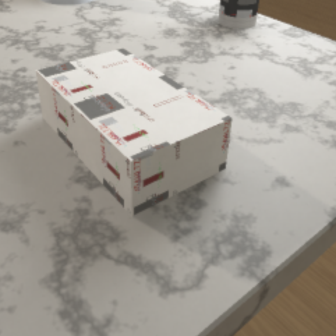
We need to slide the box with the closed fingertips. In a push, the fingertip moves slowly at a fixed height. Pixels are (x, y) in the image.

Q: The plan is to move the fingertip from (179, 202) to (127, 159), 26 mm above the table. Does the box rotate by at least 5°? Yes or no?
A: Yes
